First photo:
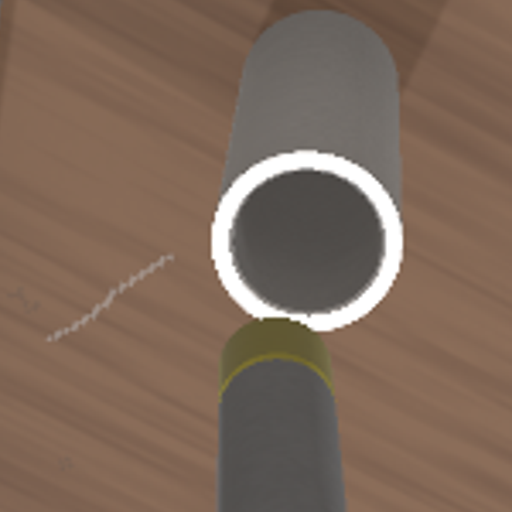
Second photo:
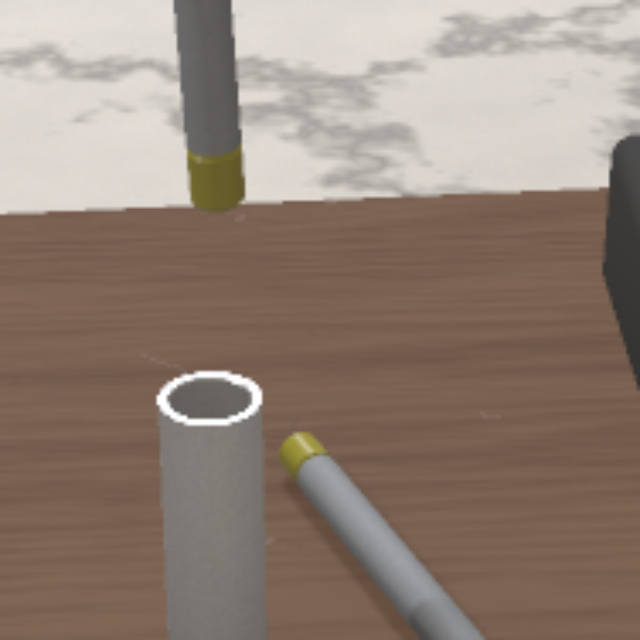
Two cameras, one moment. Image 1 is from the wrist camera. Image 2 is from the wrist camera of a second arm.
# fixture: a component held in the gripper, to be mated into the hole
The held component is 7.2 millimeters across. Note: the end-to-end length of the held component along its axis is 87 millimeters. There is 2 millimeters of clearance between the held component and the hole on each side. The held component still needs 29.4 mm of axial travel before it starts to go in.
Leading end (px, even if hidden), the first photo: (274, 363)
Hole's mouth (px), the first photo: (307, 242)
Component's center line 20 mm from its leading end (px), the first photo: (280, 487)
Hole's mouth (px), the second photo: (210, 398)
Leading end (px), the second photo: (218, 203)
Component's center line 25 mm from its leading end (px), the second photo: (204, 26)
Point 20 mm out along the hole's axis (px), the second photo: (206, 267)
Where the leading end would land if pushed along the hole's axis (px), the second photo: (224, 399)
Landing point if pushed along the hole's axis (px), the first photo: (289, 225)
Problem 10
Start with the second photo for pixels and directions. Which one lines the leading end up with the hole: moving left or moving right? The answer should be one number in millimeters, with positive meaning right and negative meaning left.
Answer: -2
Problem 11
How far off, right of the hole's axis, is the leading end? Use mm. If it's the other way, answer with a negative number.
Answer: 2
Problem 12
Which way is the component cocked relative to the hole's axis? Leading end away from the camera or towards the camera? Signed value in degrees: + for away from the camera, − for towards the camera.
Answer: 2
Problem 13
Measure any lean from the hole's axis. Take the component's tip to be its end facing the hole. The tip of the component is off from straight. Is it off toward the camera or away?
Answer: away
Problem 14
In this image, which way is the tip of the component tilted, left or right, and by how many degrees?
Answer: Right, 3 degrees
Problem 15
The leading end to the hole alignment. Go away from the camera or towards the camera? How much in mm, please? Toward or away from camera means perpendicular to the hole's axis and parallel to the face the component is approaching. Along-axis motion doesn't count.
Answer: 0 mm
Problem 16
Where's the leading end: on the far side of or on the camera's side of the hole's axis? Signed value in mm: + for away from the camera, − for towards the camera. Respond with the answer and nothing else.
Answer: 0
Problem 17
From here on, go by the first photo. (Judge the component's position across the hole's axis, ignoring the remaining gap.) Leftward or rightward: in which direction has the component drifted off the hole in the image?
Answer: Leftward
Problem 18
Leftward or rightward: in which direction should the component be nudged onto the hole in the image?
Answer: Rightward
